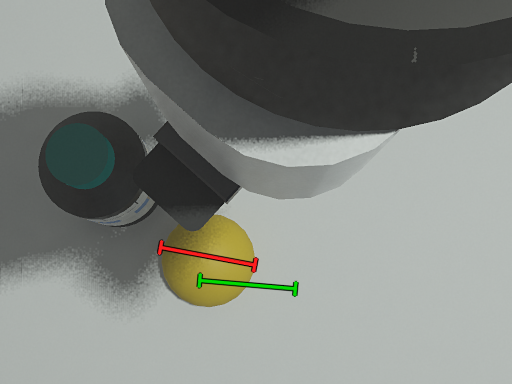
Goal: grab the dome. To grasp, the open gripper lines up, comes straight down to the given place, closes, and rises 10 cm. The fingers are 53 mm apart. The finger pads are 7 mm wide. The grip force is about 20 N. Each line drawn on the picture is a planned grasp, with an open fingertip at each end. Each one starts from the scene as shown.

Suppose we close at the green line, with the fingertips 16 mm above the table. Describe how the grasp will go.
A finger hits the dome on the way in.

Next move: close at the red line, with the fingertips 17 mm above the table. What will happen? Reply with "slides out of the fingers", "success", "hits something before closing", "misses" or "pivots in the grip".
hits something before closing

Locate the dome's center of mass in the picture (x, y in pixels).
(207, 259)
